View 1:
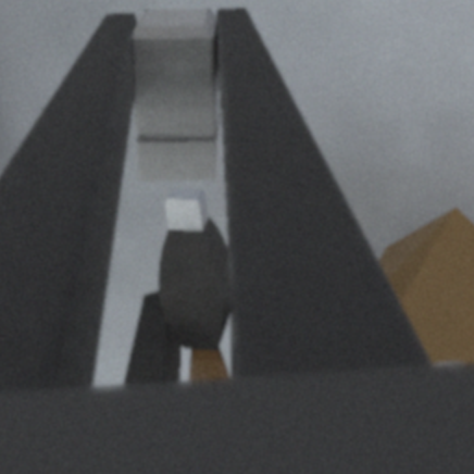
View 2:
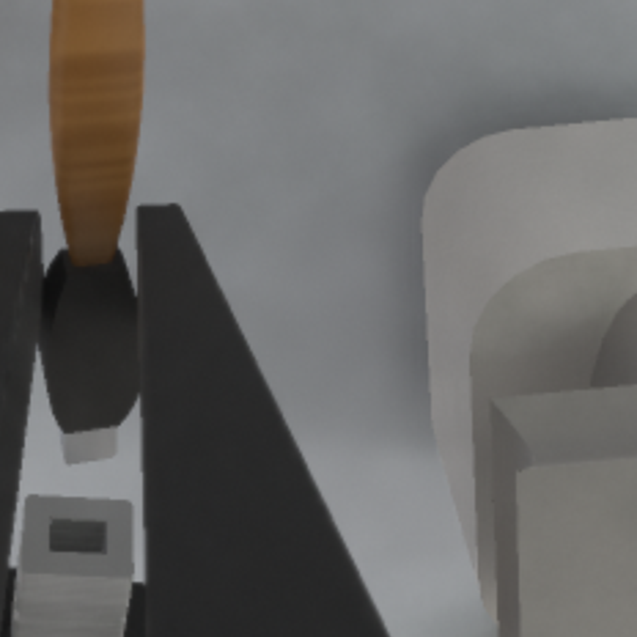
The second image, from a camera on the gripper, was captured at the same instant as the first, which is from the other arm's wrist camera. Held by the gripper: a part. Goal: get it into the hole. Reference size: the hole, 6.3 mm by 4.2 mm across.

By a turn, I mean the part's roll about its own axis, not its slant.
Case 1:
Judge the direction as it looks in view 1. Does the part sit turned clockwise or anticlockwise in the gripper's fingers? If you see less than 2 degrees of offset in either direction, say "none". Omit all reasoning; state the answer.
clockwise
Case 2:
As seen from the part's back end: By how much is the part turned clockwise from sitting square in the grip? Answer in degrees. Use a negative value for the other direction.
-11
